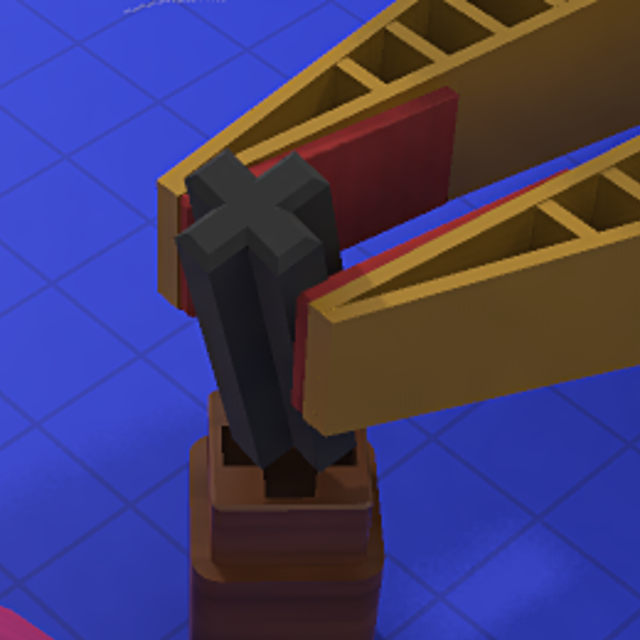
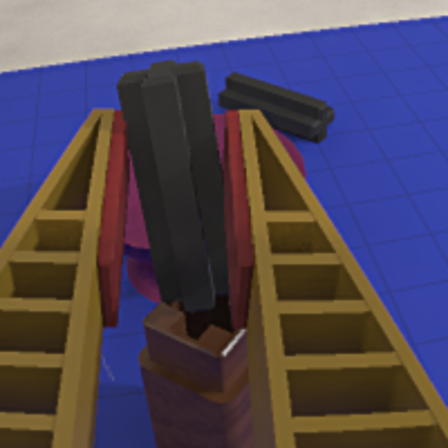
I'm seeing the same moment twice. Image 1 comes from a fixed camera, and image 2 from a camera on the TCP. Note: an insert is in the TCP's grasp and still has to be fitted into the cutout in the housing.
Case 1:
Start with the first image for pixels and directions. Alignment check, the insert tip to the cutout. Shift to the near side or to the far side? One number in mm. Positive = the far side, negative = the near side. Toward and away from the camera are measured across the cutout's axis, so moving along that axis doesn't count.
0.1

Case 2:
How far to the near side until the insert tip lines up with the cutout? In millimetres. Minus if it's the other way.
-0.1

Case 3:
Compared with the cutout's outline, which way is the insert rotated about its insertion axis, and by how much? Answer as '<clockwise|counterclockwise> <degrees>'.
counterclockwise 35

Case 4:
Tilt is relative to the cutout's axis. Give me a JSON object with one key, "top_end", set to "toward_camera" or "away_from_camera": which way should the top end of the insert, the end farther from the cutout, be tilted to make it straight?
{"top_end": "away_from_camera"}

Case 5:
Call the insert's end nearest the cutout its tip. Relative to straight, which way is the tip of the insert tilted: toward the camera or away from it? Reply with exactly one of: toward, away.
away

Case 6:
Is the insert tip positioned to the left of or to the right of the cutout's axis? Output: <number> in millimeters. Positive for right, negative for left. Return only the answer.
0.8

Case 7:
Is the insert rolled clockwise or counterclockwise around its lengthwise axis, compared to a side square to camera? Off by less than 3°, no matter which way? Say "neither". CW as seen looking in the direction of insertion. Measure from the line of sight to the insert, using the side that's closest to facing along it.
counterclockwise

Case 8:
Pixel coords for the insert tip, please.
(298, 420)

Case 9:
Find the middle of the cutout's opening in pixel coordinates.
(289, 445)

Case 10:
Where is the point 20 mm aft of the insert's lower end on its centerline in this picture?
(276, 319)

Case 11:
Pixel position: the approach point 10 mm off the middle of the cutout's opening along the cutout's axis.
(293, 380)

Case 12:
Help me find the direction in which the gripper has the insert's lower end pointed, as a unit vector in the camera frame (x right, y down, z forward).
[0.12, 0.40, 0.91]

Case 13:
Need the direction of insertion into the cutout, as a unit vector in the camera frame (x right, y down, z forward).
[-0.04, 0.60, 0.80]

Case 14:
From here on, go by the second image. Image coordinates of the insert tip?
(201, 293)

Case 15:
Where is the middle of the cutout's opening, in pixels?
(206, 308)

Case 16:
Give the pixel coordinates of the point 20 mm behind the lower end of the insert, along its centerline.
(181, 184)

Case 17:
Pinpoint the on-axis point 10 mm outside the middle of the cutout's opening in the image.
(202, 265)

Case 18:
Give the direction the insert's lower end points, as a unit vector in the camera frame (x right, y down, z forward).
[0.17, 0.94, 0.28]

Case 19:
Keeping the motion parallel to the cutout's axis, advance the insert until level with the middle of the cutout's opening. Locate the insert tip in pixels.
(203, 311)

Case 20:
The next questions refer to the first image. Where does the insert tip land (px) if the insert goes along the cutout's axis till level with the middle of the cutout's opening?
(296, 446)
